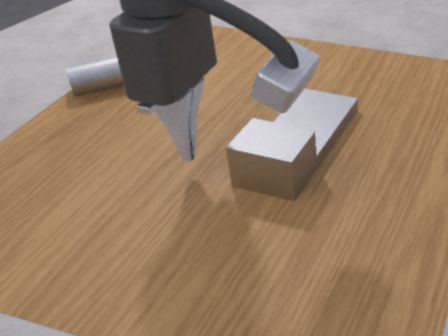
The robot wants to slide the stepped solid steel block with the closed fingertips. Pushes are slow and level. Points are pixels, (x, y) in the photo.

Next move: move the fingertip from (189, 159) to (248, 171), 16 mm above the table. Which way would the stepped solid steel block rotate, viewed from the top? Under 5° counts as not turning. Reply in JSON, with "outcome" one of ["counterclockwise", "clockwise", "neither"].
{"outcome": "counterclockwise"}

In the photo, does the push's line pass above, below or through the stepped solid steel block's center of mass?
Below it
